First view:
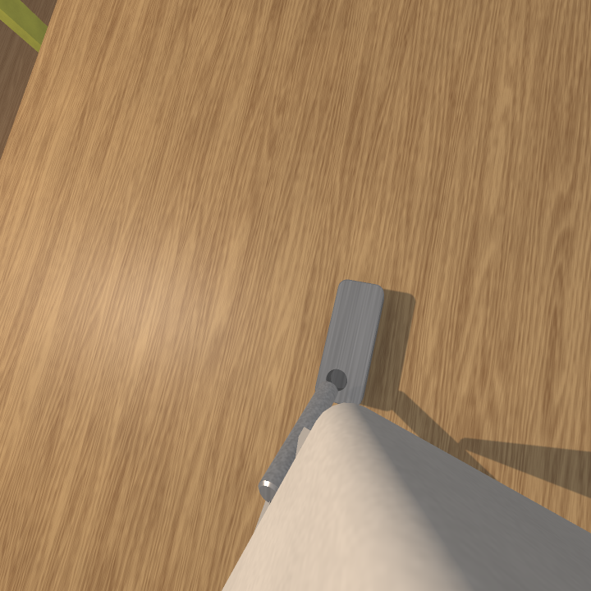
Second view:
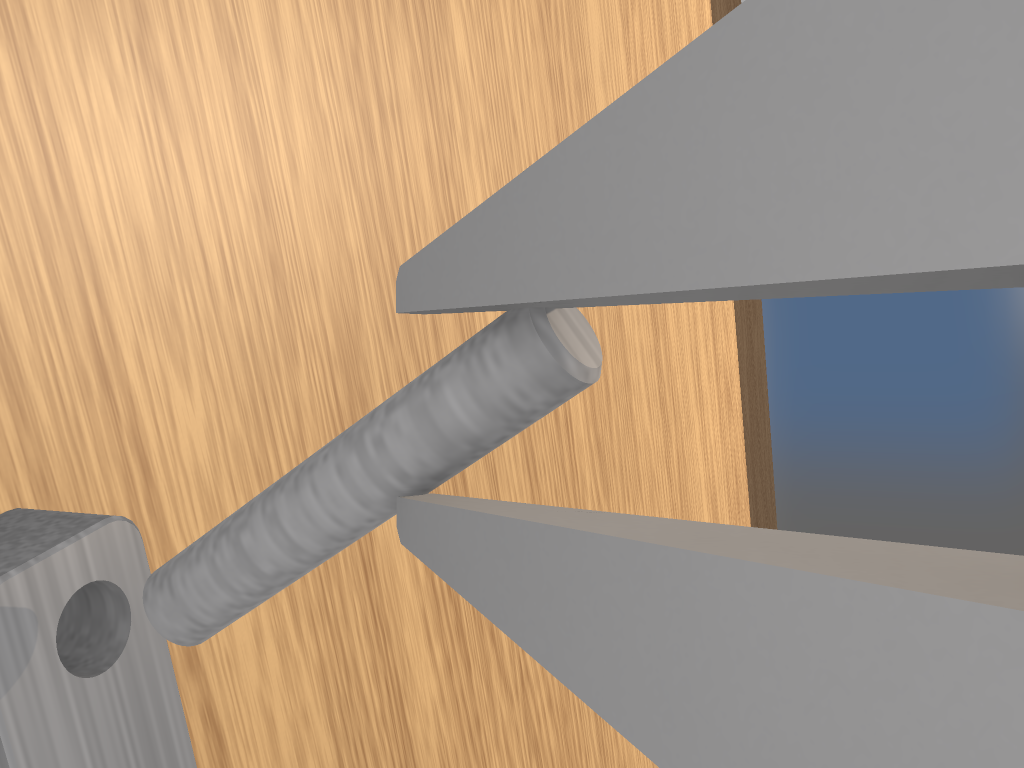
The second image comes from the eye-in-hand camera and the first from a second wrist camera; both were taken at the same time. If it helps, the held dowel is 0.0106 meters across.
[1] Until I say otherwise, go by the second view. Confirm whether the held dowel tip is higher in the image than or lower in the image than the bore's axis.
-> higher

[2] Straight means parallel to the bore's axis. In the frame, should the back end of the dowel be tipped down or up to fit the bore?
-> down

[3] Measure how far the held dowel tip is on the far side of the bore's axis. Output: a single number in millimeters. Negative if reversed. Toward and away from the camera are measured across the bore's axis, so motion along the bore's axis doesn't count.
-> -1.3

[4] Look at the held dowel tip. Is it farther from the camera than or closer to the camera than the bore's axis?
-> closer

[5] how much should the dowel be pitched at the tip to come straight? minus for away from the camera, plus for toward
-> +16°

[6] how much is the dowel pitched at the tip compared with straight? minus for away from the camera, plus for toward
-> -16°
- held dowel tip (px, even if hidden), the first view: (329, 388)
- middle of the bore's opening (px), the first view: (336, 380)
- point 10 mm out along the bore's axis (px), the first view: (333, 381)
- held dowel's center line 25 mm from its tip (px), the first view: (311, 420)
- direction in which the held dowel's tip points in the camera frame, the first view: [0.42, -0.33, 0.84]
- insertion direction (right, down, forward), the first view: [0.29, 0.18, 0.94]
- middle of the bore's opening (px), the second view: (95, 628)
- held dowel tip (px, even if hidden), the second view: (175, 608)
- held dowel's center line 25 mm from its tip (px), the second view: (307, 517)
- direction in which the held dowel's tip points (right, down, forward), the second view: [-0.73, 0.51, 0.45]
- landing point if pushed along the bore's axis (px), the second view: (94, 598)
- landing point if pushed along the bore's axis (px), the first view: (333, 386)

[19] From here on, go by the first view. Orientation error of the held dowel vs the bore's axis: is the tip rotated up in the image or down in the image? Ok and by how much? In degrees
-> 29 degrees up
